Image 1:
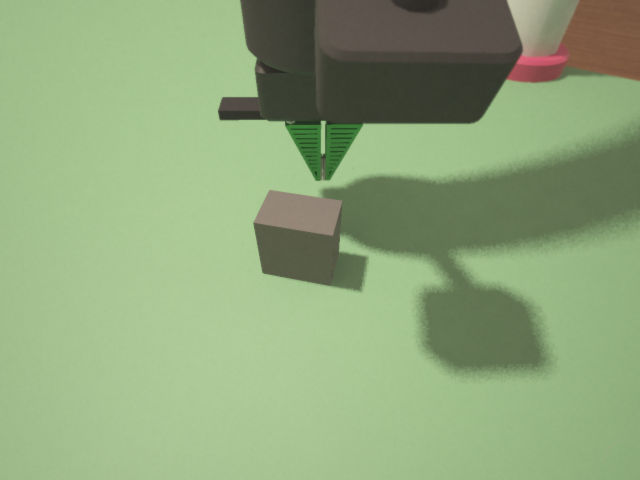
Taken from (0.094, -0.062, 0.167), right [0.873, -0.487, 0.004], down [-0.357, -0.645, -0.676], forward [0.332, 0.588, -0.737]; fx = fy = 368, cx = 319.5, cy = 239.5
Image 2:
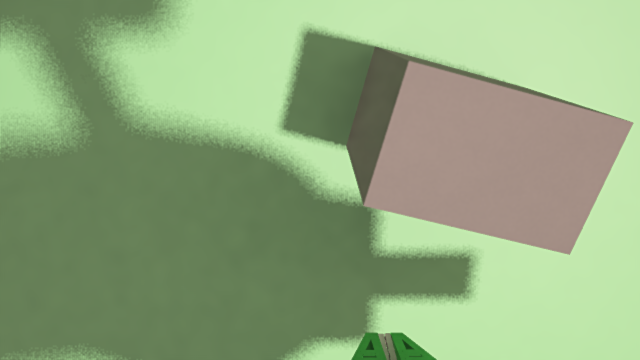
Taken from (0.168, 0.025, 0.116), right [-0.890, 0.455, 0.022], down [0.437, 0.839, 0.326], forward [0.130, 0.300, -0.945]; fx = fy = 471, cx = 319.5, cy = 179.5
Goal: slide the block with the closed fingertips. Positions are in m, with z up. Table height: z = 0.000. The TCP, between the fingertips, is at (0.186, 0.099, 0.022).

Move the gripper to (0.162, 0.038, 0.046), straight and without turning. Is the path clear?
No

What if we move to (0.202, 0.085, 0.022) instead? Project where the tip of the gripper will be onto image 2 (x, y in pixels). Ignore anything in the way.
(299, 321)

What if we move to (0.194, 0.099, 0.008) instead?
(351, 318)
